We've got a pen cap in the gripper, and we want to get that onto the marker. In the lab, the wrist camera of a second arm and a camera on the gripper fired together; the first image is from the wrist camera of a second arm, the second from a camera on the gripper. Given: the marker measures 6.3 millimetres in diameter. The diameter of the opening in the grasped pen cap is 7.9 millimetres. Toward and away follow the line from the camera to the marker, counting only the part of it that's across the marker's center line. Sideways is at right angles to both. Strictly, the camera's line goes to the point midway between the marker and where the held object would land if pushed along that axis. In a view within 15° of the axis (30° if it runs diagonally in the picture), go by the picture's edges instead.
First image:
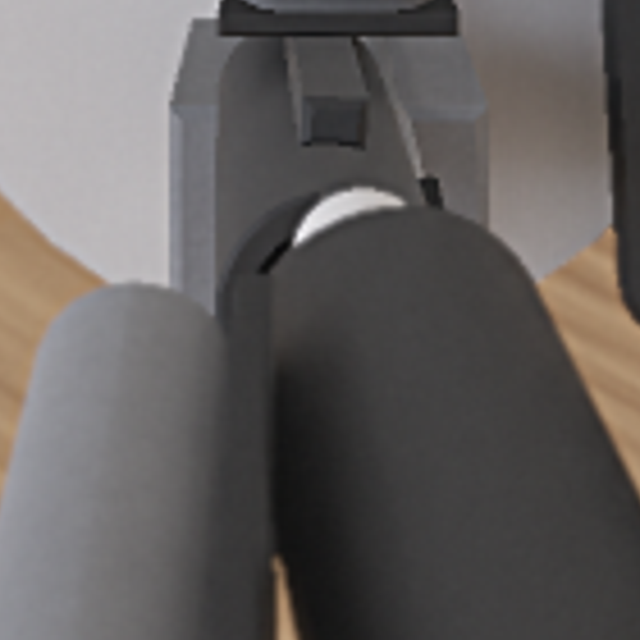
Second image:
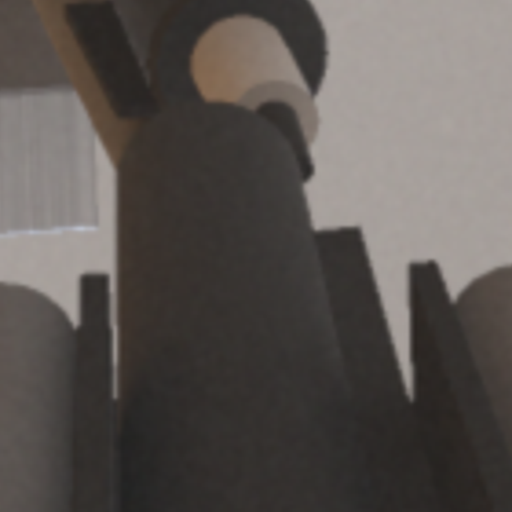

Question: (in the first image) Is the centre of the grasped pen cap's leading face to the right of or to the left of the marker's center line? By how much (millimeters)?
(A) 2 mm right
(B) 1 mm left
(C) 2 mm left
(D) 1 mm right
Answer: C

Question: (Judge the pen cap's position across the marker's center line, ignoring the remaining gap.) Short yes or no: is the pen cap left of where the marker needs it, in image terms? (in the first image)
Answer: Yes

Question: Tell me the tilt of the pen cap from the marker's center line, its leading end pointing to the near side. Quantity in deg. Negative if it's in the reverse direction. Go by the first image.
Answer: 9

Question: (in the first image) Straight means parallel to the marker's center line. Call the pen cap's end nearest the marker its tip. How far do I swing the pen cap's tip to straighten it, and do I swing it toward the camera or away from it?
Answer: 9°, away from the camera

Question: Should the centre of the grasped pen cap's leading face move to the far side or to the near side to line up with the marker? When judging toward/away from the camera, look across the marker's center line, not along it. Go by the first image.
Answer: Near side
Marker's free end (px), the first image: (341, 200)
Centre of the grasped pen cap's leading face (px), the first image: (335, 313)
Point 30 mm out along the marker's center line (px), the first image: (275, 12)
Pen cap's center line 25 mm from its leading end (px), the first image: (317, 202)
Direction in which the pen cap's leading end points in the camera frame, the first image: [0.02, -0.01, -1.00]
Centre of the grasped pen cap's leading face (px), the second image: (208, 188)
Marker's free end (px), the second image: (298, 170)
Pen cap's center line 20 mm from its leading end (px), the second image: (225, 331)
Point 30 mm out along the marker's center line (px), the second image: (444, 437)
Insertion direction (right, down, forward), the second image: [-0.10, -0.24, 0.97]
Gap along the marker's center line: 1 mm
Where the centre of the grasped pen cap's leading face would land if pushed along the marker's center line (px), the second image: (205, 181)
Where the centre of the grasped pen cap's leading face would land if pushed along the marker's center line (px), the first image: (337, 321)
